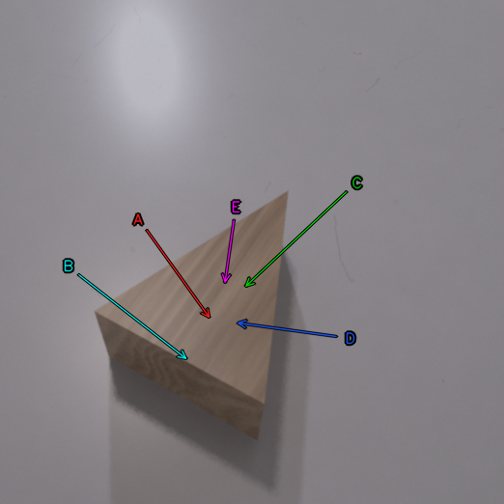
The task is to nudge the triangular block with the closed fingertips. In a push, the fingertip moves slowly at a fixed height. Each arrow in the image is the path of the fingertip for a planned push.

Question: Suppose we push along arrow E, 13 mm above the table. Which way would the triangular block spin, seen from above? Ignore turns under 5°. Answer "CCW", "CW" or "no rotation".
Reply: CW
